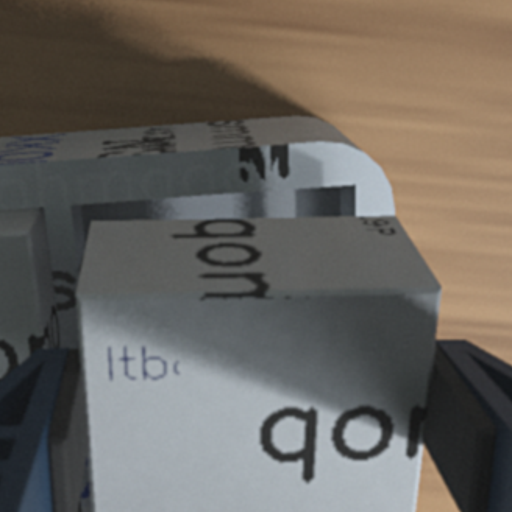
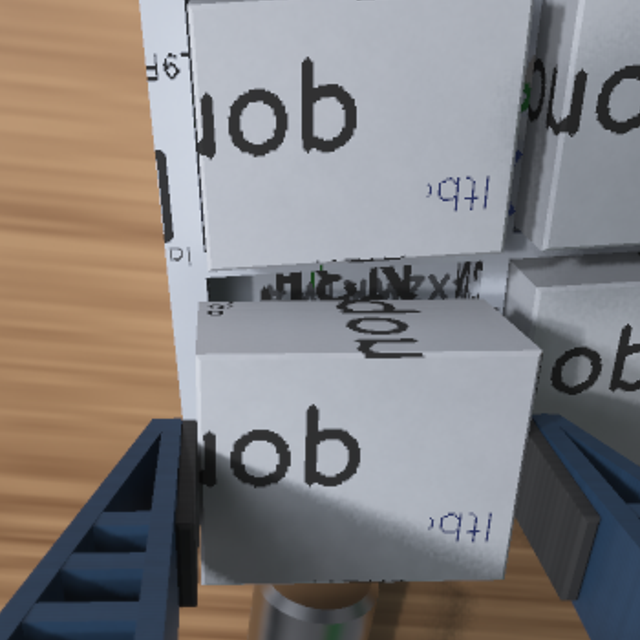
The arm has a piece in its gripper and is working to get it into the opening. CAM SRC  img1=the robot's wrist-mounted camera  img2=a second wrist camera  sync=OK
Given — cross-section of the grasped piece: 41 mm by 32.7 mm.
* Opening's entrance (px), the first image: [219, 302]
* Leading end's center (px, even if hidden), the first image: [242, 324]
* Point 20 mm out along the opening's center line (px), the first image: [227, 352]
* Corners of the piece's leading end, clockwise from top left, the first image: [95, 223], [390, 218], [373, 414], [107, 420]
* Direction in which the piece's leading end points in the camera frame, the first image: [-0.02, -0.43, 0.90]
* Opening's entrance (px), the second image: [342, 369]
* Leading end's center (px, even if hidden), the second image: [335, 404]
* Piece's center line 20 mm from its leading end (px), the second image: [356, 463]
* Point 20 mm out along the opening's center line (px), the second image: [362, 432]
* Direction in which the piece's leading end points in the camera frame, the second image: [-0.03, -0.42, 0.90]
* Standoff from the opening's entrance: 10.8 mm
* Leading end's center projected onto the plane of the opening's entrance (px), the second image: [327, 372]
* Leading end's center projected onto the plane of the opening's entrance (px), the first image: [236, 298]
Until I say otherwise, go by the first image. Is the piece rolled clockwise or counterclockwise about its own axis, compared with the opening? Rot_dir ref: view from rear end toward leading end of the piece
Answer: Clockwise
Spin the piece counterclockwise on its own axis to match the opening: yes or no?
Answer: Yes
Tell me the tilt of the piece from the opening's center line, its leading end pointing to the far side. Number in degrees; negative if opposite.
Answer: -6
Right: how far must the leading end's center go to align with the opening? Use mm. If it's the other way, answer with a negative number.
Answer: -2.6
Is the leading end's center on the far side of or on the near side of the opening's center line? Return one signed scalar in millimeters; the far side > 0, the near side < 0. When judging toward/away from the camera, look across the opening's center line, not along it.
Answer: -0.1
